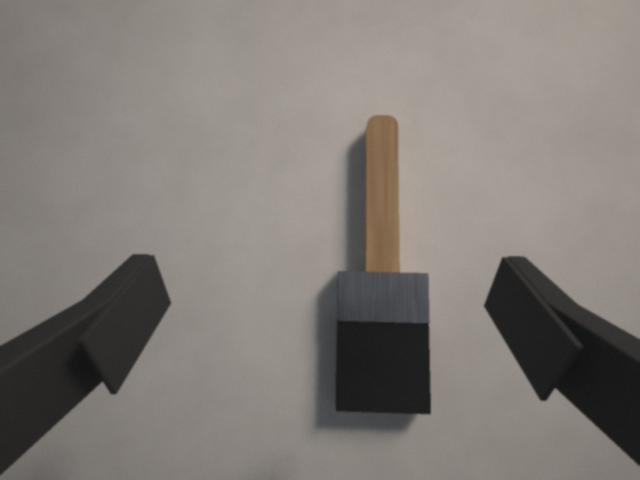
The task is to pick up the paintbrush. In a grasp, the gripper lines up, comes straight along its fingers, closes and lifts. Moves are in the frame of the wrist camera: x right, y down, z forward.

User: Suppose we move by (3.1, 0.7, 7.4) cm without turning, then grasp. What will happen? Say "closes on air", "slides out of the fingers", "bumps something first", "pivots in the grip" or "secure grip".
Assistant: secure grip

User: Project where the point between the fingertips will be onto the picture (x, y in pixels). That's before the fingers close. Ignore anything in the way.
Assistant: (380, 276)

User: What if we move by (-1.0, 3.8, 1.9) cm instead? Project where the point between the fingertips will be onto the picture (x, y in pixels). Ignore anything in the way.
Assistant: (297, 379)

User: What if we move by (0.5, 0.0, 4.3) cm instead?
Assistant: (335, 267)

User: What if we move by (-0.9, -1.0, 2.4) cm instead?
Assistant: (300, 246)

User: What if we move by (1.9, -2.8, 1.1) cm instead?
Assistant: (382, 194)

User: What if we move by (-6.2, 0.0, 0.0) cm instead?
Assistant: (118, 281)

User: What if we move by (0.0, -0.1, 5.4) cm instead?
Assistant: (323, 264)

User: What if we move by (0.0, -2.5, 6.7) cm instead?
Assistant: (323, 215)
